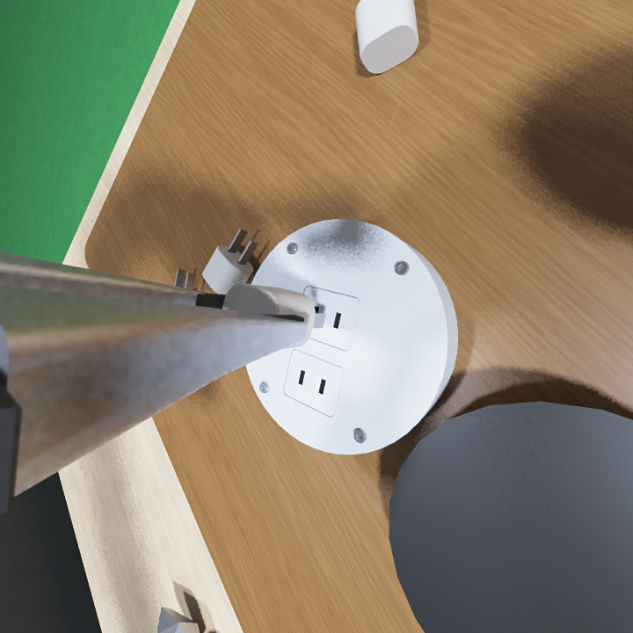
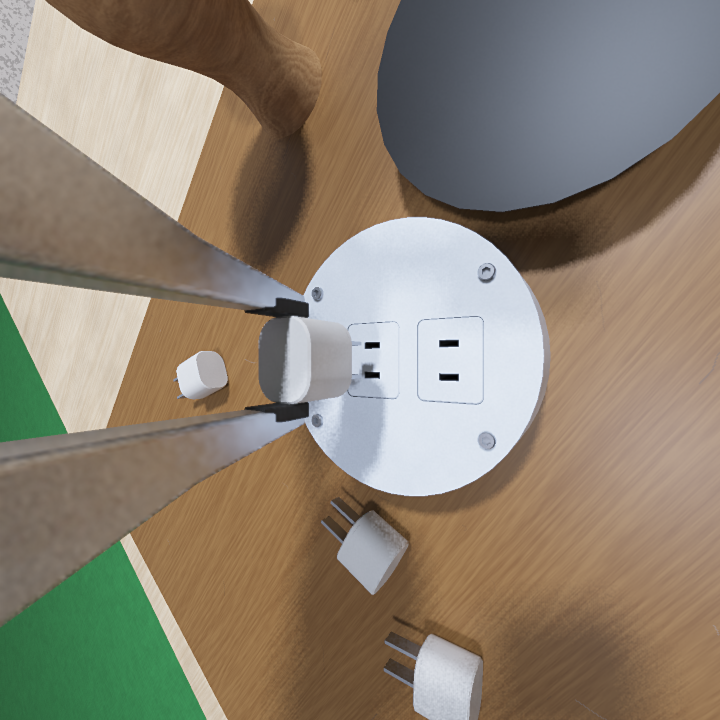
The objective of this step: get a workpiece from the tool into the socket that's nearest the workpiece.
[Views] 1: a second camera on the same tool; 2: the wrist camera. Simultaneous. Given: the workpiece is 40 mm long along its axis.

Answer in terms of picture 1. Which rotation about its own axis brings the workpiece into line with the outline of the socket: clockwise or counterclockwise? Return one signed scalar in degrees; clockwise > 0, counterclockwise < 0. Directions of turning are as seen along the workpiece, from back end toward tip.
0

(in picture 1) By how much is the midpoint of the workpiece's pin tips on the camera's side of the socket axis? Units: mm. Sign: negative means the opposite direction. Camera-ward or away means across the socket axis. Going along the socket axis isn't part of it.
0.2

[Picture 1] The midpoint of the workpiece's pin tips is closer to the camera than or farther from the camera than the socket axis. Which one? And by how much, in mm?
0.2 mm closer
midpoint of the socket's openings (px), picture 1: [326, 317]
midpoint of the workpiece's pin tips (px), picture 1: [311, 316]
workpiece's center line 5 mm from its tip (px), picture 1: [305, 316]
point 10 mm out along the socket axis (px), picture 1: [314, 317]
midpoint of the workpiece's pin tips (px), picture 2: [355, 360]
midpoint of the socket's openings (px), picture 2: [372, 360]
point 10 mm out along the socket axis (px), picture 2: [359, 360]
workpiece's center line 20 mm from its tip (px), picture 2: [323, 360]
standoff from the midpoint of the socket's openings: 12.8 mm
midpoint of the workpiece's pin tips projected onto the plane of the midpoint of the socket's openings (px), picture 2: [371, 360]
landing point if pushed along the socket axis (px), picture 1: [326, 316]
